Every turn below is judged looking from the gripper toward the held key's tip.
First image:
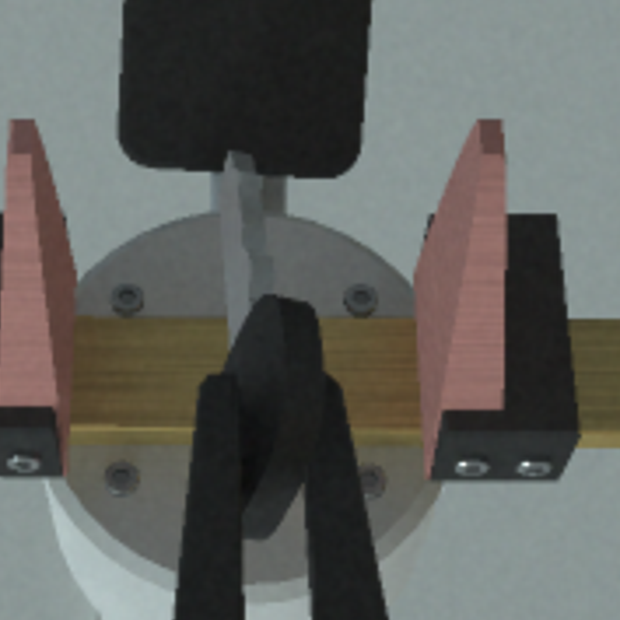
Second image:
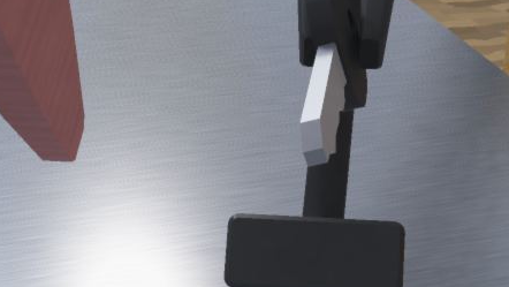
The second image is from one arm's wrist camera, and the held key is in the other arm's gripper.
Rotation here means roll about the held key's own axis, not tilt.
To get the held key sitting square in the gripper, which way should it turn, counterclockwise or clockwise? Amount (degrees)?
counterclockwise, 18°

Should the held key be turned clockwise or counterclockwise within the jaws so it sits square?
counterclockwise
